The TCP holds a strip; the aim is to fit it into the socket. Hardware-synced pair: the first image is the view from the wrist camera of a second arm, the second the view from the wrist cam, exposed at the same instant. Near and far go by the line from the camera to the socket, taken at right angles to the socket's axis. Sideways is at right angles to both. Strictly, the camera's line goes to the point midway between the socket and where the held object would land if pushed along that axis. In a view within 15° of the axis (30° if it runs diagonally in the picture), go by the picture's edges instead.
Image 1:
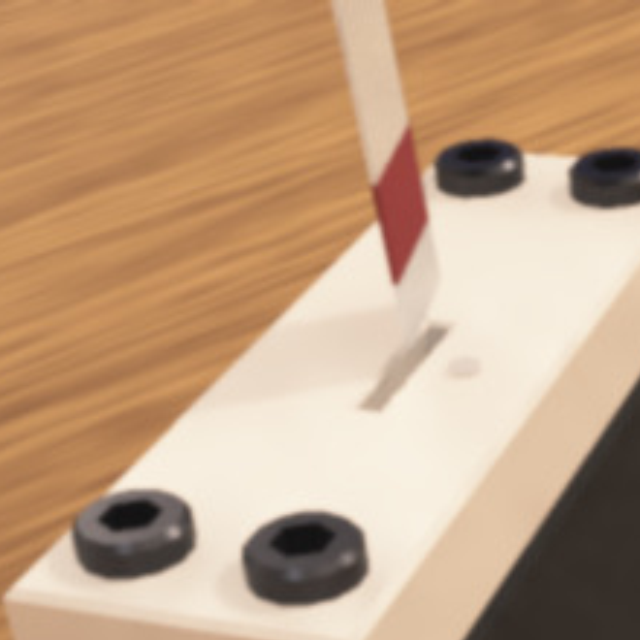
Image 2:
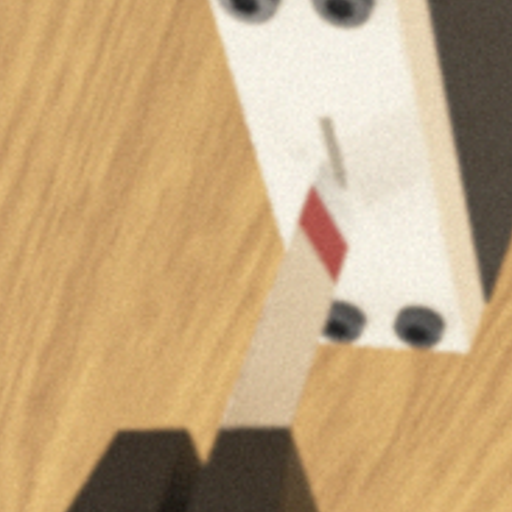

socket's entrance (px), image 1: [403, 364]
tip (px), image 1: [424, 312]
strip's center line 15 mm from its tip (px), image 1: [372, 67]
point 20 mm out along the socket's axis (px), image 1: [362, 26]
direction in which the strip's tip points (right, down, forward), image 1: [0.18, 0.81, 0.56]
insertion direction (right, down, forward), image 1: [0.08, 0.80, 0.60]
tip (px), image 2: [338, 190]
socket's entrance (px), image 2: [333, 155]
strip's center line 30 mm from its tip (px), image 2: [262, 410]
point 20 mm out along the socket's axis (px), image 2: [263, 289]
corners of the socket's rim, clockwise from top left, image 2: [316, 117], [330, 117], [349, 191], [335, 191]
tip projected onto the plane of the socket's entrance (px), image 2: [342, 183]
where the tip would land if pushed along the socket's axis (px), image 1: [426, 332]
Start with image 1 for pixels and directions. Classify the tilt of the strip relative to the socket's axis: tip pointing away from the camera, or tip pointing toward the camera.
toward
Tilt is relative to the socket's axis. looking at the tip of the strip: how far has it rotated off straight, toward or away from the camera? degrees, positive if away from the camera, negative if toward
-2.8°
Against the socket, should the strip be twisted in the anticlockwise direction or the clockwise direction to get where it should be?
clockwise
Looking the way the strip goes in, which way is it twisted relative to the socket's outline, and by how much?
Counterclockwise, 12.7°
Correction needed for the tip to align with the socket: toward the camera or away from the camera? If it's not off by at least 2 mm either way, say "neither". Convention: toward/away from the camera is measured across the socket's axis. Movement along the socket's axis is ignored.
toward
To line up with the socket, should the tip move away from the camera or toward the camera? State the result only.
toward
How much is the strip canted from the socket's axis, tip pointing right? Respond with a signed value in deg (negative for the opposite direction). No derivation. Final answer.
5.2
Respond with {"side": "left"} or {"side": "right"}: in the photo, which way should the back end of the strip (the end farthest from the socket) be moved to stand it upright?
{"side": "right"}
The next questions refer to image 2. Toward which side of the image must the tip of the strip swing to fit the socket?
Right
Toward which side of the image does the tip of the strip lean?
Left
